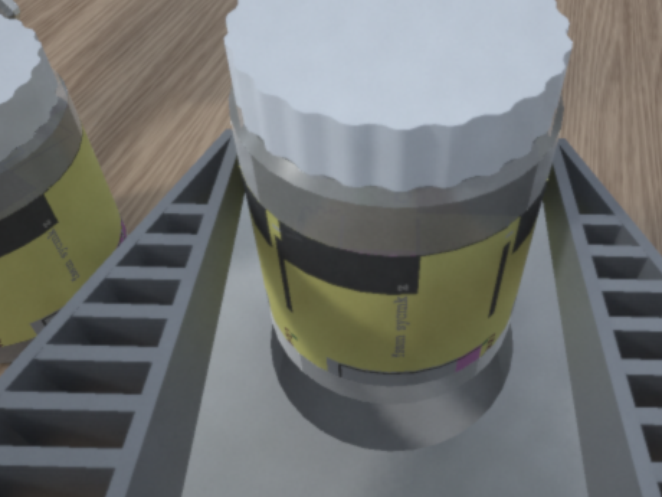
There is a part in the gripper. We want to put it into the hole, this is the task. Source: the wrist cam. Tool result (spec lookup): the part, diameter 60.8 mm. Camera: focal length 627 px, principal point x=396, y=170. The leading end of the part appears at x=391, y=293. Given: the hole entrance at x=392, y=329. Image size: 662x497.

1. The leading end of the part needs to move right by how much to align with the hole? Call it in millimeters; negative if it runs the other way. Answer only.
0.5
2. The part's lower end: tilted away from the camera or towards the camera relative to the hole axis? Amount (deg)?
away, 0.1°
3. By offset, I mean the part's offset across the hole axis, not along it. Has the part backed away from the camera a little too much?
Yes
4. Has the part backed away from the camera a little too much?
Yes
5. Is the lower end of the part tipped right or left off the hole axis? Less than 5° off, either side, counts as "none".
none
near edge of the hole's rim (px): x=389, y=451
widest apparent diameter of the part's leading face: 223 px
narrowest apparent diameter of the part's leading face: 186 px
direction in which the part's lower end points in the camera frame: [-0.02, 0.72, 0.69]
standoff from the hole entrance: 9.4 mm
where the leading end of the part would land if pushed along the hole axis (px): x=390, y=314
